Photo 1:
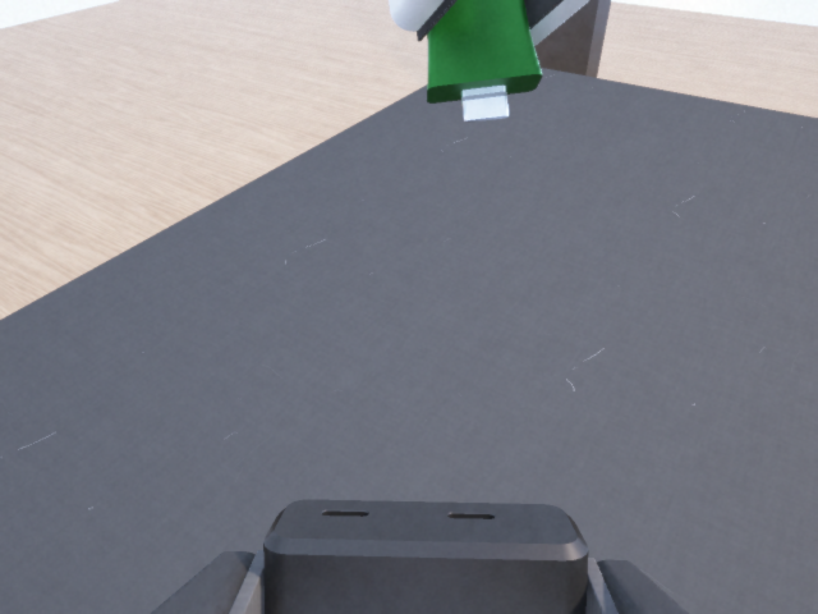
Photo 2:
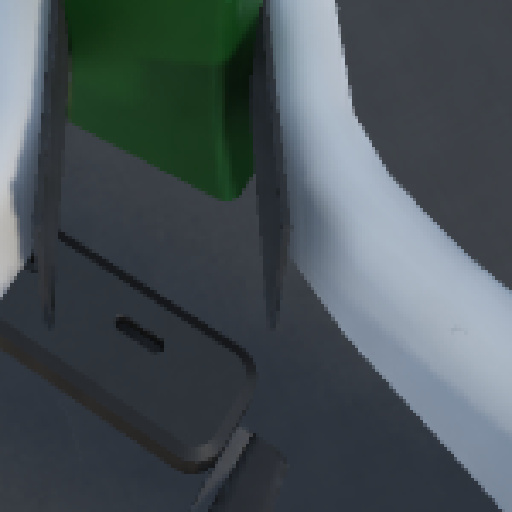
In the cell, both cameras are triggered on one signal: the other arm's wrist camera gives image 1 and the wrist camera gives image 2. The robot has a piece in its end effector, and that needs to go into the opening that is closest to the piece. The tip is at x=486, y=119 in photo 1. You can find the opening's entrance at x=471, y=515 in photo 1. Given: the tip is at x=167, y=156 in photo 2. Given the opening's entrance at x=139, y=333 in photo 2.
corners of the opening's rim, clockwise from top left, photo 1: x=448, y=512, x=493, y=513, x=495, y=518, x=448, y=517
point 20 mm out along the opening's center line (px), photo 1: x=473, y=402
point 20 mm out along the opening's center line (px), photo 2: x=138, y=299
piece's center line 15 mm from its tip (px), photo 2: x=161, y=70
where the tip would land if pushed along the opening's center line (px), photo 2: x=160, y=321
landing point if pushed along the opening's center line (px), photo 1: x=479, y=507

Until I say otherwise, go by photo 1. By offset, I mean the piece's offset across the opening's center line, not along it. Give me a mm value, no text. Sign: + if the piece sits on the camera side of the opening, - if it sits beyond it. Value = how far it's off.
-3.3

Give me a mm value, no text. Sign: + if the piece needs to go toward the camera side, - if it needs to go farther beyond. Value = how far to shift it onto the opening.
3.3

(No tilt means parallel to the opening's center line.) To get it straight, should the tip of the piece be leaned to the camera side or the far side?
Lean it 5.4° to the far side.

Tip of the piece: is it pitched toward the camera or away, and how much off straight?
Toward, 5.4°

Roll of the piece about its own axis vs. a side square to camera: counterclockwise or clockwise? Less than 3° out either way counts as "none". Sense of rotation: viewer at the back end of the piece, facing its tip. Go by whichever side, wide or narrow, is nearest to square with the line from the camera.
counterclockwise

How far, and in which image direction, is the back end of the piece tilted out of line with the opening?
7.7° to the left

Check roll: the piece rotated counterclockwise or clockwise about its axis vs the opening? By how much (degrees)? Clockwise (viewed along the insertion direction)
1.3° counterclockwise
